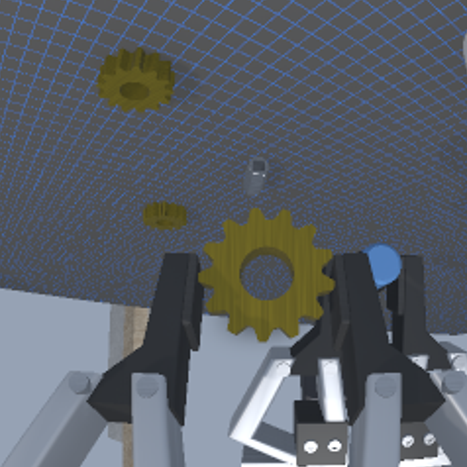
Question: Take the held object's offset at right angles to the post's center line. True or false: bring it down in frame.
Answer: False

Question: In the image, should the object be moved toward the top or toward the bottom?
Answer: Top

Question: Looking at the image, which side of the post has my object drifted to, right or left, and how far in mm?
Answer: Left, 35 mm

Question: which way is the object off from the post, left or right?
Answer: left

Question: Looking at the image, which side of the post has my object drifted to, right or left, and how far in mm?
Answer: Left, 35 mm
